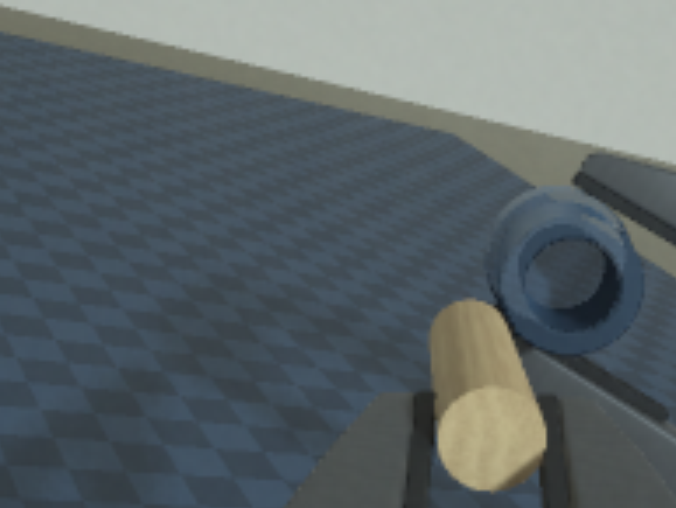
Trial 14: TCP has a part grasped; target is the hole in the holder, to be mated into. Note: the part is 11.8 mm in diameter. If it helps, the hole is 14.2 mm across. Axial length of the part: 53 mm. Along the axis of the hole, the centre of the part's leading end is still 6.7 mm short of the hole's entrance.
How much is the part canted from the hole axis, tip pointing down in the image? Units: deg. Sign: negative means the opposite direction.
0
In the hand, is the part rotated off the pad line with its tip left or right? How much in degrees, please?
Left, 3°
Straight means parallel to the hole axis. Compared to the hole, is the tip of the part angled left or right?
Left.
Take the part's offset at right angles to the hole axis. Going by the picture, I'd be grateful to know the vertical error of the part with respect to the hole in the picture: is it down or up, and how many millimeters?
Down, 6.9 mm
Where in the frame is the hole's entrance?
[572, 286]
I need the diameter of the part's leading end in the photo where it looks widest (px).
80 px
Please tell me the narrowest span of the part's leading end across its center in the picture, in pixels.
77 px
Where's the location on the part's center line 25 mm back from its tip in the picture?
[478, 379]
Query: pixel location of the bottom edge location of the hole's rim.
[570, 332]
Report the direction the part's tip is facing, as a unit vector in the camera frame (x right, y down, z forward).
[0.06, -0.22, 0.97]
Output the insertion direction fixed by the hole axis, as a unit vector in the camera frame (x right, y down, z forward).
[0.09, -0.22, 0.97]
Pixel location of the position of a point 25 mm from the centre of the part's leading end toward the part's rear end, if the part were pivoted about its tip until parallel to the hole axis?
[471, 378]
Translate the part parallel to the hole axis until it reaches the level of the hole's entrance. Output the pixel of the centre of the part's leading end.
[468, 329]
